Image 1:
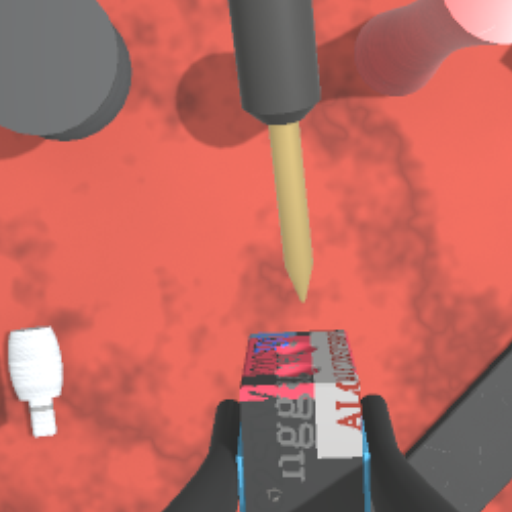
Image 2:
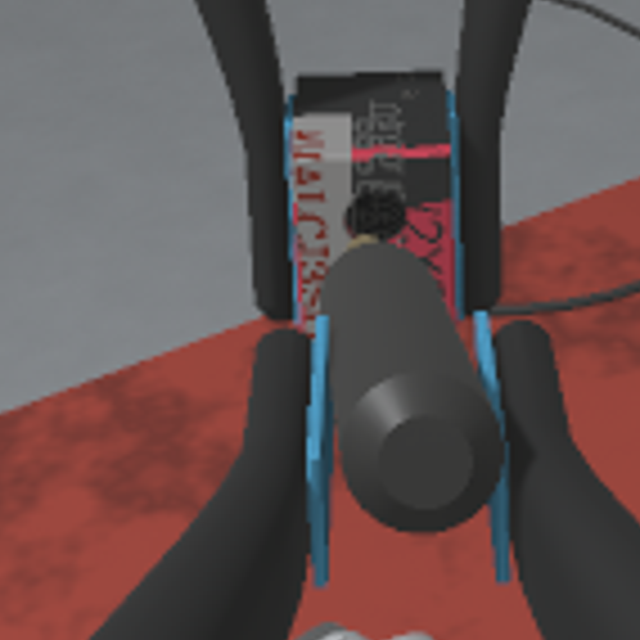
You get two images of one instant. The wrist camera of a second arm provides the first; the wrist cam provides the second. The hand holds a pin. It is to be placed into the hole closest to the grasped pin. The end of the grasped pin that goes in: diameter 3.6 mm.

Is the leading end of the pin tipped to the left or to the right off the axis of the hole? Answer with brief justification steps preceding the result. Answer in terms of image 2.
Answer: Leading end at (362, 245)
50 mm back along its center line: (397, 367)
If it were straight, that would be at (362, 579)
The difference has a component of 36.3 px to the right
At about 14.91 px/mm, that's 36.3 / 14.91 = 2.4 mm
Its back end leans asin(2.4 / 50) = 3° that way, so its leading end points to the left
So: Left
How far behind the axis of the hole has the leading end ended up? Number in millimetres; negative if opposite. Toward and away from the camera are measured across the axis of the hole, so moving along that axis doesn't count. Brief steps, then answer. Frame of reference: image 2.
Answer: Image 2: leading end at (362, 245), hole at (376, 221)
Image 1: leading end at (303, 301), hole at (296, 369)
Let g be the gap along the axis, d the offset away from image 2's camera, and s the offset to the right in image 2
s ≈ -1.3 mm
In image 2 it looks 2.1 mm out along the axis: 0.44 g + 0.9 d + 0.01 s = 2.1
In image 1 it looks 8.7 mm out along the axis: 0.96 g + 0.27 d + 0.01 s = 8.7
Solving: g = 9.8 mm, d = -2.4 mm
So: -2.4
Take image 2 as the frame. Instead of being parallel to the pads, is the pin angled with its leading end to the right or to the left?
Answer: Left
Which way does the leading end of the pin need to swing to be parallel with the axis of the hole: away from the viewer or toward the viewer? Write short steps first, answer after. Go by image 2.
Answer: Leading end at (362, 245)
50 mm back along its center line: (397, 367)
If it were straight, that would be at (362, 579)
The difference has a component of 193.0 px toward the viewer
At about 12.82 px/mm, that's 193.0 / 12.82 = 15.1 mm
Its back end leans asin(15.1 / 50) = 18° that way, so its leading end points away from the viewer
So: Toward
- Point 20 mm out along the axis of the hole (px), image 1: (289, 219)
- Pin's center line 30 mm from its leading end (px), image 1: (277, 72)
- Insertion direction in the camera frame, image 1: [0.05, 0.99, 0.16]
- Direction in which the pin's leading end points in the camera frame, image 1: [0.12, 0.89, 0.44]
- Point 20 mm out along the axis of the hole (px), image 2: (378, 325)
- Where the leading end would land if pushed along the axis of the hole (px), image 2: (362, 198)
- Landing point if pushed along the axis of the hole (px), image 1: (306, 374)
